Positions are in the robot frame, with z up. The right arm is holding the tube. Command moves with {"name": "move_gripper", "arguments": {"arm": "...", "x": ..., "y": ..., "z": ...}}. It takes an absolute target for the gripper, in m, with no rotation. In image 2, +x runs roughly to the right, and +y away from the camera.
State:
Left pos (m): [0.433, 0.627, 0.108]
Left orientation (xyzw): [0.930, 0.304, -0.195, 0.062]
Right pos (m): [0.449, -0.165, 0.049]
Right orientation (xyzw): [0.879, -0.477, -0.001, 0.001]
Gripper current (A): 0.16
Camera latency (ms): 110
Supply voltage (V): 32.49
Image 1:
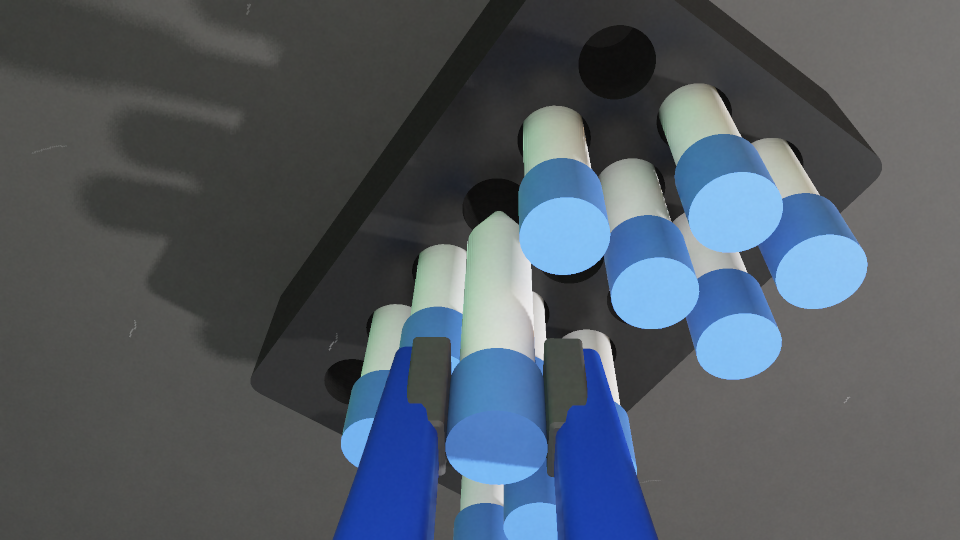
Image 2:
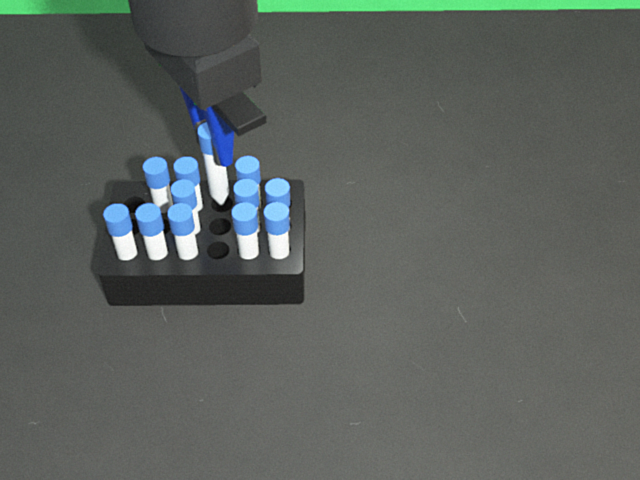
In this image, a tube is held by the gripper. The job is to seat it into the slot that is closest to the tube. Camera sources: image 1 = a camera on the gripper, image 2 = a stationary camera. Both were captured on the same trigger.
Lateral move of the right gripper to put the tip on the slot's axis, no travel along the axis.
{"name": "move_gripper", "arguments": {"arm": "right", "x": 0.449, "y": -0.164, "z": 0.049}}
